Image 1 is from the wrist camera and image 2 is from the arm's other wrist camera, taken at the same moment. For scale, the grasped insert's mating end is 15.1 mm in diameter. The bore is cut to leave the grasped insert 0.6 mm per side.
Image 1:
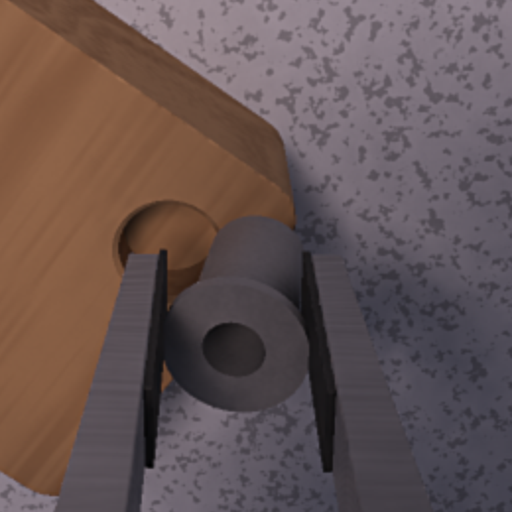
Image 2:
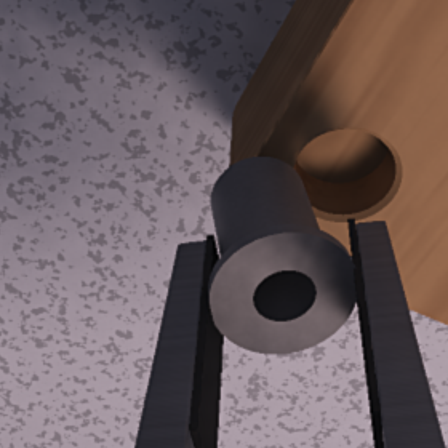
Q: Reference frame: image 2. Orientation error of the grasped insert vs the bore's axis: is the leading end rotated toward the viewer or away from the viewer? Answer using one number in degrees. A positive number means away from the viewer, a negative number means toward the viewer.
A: 4
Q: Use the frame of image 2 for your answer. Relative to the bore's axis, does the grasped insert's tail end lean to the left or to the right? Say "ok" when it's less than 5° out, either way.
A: right
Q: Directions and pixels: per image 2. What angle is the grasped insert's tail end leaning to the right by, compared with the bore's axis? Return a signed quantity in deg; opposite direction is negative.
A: 9
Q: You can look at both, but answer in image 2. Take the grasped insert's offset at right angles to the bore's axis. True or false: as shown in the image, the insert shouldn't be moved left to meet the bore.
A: True
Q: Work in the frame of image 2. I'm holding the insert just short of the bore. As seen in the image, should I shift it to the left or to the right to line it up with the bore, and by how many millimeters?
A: To the right, 14.0 mm
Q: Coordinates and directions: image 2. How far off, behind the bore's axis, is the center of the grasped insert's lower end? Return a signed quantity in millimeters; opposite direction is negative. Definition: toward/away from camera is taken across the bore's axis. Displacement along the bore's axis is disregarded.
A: 1.4
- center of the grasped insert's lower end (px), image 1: [257, 258]
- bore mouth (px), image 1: [168, 252]
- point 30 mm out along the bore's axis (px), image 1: [159, 350]
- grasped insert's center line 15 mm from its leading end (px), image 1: [244, 308]
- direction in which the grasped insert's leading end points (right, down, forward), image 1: [0.23, -0.40, 0.89]
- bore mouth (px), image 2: [345, 176]
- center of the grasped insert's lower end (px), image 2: [257, 198]
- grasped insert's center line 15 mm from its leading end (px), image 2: [272, 251]
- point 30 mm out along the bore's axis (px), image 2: [361, 303]
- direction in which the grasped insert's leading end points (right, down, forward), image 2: [-0.14, -0.54, 0.83]
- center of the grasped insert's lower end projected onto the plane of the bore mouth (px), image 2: [257, 188]
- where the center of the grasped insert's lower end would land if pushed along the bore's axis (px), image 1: [257, 251]
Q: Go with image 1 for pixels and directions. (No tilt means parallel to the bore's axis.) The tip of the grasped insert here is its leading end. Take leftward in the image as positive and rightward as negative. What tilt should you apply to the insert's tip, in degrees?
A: 9°
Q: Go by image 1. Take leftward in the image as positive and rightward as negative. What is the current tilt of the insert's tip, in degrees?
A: -9°
